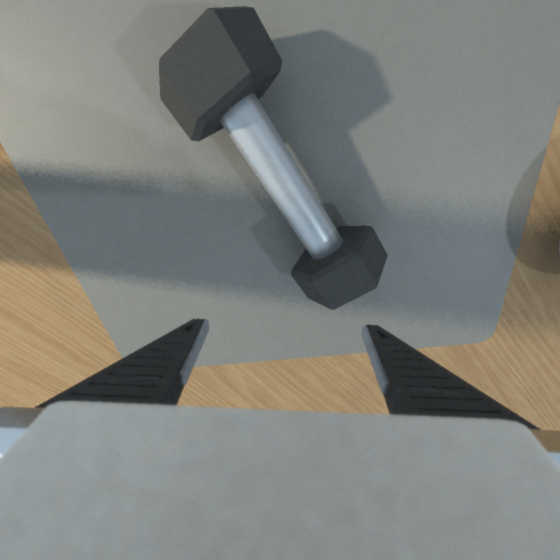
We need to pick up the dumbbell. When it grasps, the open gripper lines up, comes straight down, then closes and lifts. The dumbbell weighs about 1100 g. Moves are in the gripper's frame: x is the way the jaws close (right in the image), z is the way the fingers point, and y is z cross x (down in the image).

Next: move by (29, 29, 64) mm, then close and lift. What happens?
It slips out of the fingers as they lift.

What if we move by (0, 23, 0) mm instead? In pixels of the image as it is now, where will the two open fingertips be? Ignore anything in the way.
(214, 364) and (353, 370)

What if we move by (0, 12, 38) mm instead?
(229, 300) and (342, 303)
